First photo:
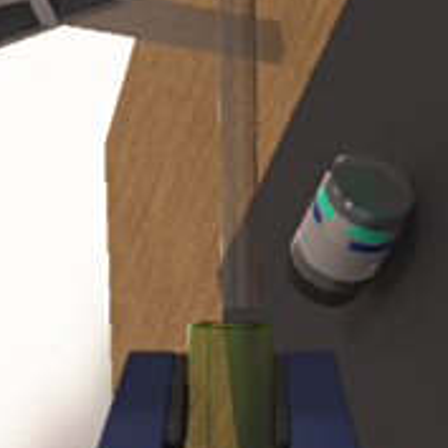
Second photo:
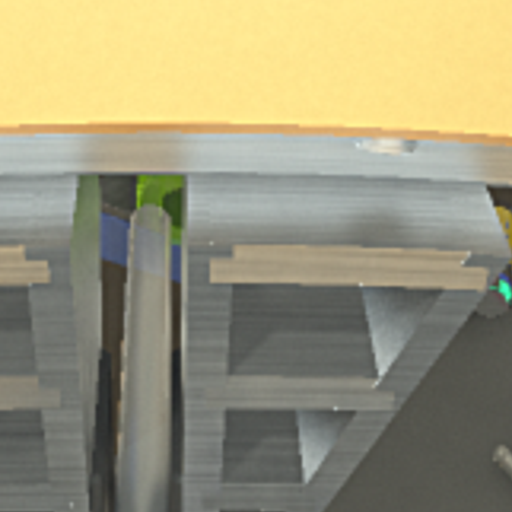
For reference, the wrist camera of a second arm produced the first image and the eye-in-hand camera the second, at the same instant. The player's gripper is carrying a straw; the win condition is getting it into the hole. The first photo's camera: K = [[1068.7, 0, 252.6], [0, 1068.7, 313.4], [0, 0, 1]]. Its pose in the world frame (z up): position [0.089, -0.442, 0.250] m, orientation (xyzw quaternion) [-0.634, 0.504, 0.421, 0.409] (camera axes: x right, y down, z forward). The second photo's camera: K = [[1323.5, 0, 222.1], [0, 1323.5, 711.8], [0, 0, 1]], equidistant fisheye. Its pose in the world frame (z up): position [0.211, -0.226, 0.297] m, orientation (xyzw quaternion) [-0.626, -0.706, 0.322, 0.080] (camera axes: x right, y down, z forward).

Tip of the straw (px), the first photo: [240, 310]
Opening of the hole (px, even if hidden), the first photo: [230, 324]
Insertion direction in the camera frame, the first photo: [0.00, 0.99, -0.11]
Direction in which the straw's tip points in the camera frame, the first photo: [0.01, 0.99, -0.11]
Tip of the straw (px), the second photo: [150, 222]
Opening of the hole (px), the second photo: [183, 207]
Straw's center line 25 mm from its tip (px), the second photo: [147, 321]
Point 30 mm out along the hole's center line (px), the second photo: [184, 328]
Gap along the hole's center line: 1.6 mm
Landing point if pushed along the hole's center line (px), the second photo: [150, 217]
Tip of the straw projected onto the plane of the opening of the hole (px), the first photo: [240, 321]
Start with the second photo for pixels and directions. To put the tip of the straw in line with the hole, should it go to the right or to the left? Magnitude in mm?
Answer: 4.5 mm right
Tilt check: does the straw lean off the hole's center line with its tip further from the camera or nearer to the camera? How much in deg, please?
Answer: 1 degree further
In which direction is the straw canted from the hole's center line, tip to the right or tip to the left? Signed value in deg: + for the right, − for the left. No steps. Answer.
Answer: 0
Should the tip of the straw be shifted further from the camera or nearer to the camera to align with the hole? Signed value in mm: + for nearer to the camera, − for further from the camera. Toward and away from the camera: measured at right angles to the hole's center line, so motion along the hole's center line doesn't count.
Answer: 1.5
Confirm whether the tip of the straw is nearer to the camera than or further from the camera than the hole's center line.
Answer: Further
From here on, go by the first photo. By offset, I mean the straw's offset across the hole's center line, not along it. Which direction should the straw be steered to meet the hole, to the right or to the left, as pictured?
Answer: It should be steered to the left.
